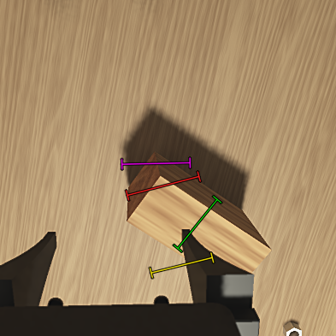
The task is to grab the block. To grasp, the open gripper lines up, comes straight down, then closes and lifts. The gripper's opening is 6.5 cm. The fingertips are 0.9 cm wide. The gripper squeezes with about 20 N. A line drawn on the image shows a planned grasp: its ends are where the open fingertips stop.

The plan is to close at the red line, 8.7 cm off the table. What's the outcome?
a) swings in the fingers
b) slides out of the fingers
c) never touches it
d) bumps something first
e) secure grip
c
